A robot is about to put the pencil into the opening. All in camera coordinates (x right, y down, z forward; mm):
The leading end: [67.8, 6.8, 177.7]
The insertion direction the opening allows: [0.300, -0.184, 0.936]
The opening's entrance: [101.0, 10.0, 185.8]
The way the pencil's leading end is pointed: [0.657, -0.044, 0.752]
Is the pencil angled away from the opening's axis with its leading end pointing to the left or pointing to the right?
right

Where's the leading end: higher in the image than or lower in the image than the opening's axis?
higher

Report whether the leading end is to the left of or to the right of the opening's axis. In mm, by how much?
left, 29.4 mm

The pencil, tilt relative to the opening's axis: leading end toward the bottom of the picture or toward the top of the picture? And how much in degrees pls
down, 6 deg
